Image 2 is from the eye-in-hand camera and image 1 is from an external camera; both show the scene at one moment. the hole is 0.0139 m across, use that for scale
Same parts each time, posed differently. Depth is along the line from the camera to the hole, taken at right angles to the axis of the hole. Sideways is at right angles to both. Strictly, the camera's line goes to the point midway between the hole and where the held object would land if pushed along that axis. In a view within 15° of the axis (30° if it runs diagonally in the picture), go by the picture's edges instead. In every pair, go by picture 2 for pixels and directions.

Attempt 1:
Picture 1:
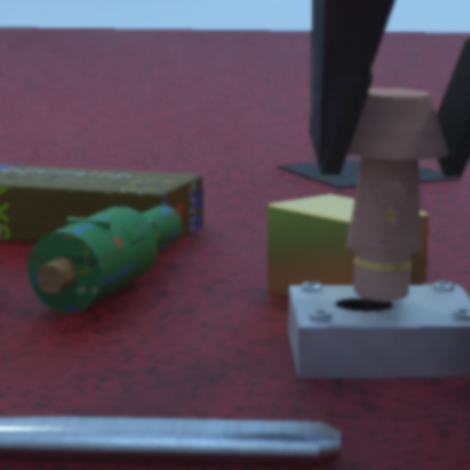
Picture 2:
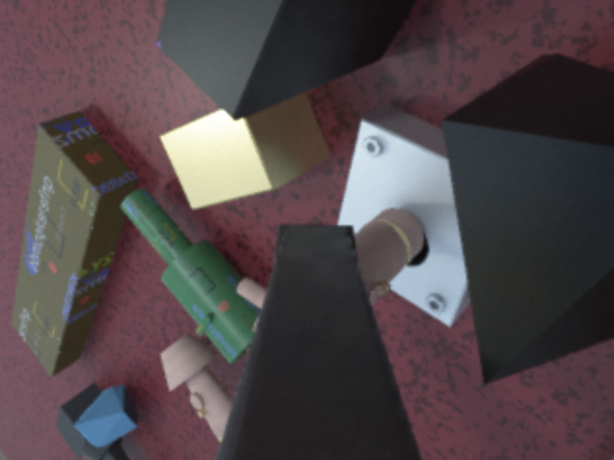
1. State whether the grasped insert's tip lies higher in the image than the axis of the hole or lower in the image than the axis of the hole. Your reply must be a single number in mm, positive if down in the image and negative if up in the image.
-2.6
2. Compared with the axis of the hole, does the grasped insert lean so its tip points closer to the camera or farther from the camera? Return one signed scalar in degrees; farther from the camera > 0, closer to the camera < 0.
3
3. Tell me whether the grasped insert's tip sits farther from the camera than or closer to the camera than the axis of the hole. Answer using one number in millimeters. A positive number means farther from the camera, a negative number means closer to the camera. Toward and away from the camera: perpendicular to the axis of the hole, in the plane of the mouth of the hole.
-3.5
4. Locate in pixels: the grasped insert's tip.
(399, 231)
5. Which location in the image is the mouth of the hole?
(403, 241)

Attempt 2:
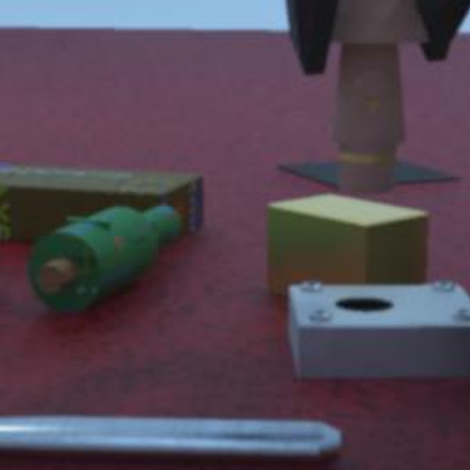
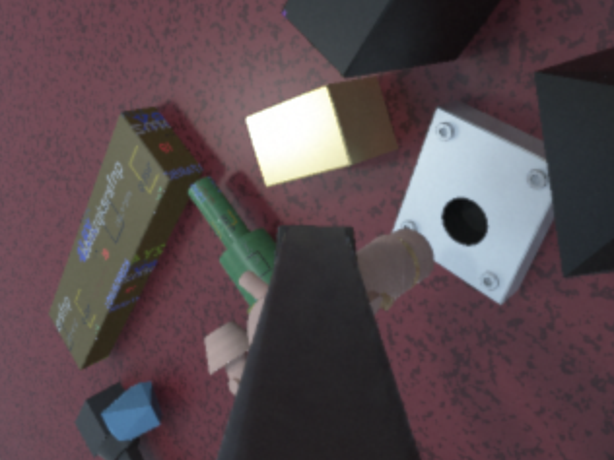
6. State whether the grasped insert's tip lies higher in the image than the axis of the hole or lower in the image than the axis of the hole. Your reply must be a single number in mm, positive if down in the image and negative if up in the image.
0.0
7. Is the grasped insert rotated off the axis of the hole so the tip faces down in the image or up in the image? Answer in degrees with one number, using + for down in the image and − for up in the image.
0
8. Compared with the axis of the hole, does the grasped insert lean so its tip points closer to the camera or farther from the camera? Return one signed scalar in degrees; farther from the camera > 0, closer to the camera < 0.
0
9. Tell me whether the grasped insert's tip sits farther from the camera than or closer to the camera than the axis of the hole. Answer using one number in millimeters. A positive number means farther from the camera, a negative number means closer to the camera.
0.0
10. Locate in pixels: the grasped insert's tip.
(411, 253)
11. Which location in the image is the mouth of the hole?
(464, 221)
